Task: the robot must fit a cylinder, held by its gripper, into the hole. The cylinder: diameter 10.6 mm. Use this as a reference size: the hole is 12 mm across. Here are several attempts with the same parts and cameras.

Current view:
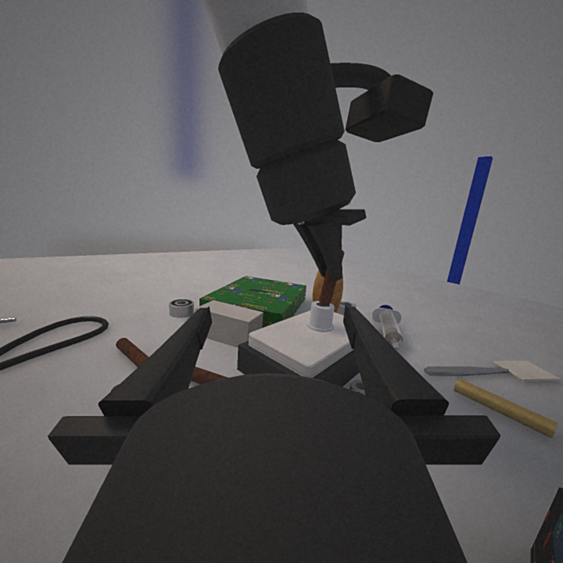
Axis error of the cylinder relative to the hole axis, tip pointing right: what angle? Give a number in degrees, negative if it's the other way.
-7
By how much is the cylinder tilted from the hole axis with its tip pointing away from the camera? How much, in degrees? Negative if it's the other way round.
11
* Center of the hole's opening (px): (322, 304)

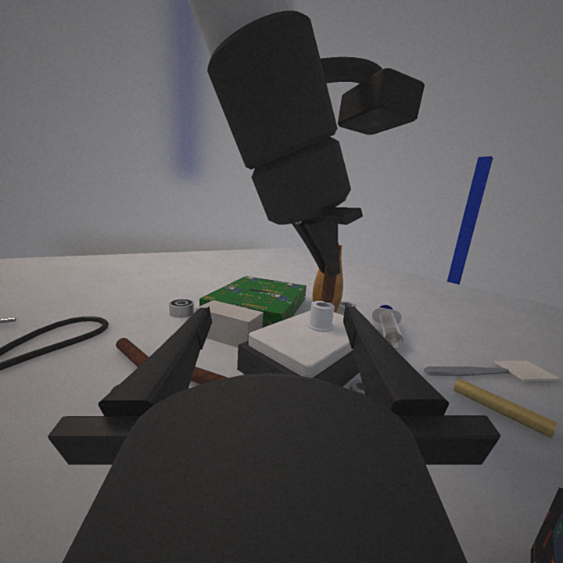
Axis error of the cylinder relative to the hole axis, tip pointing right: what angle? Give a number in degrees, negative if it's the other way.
-1
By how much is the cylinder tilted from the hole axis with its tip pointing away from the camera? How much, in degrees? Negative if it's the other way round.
1
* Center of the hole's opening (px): (322, 304)
